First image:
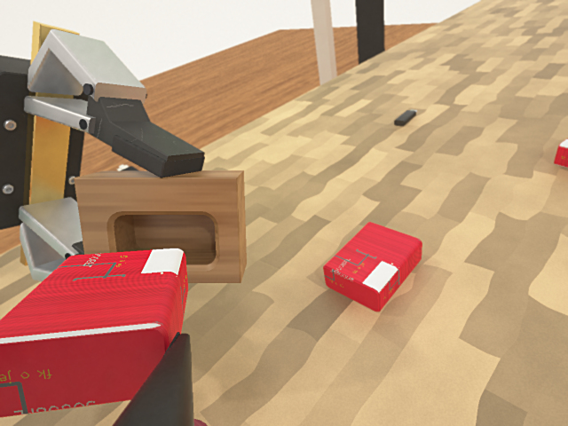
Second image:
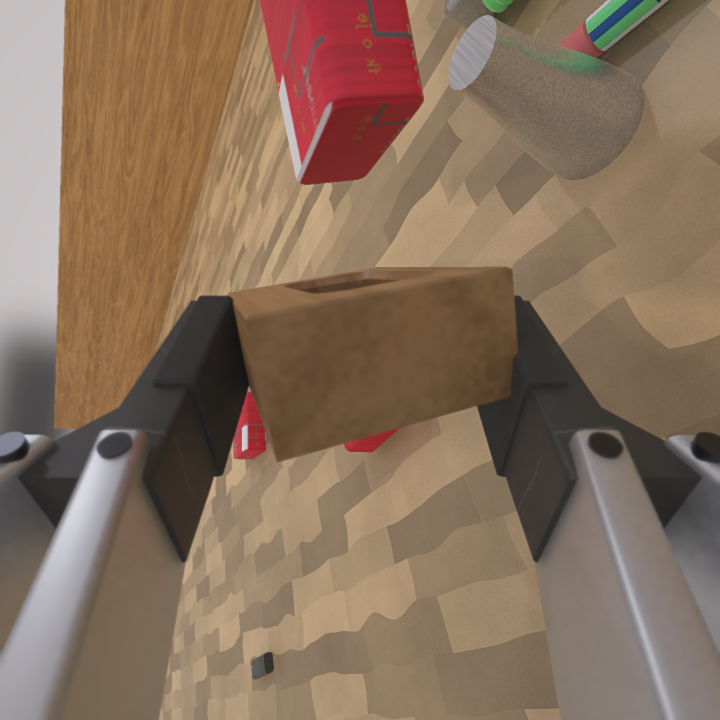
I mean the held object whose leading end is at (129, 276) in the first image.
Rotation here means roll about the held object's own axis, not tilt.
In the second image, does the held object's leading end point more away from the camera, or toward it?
toward
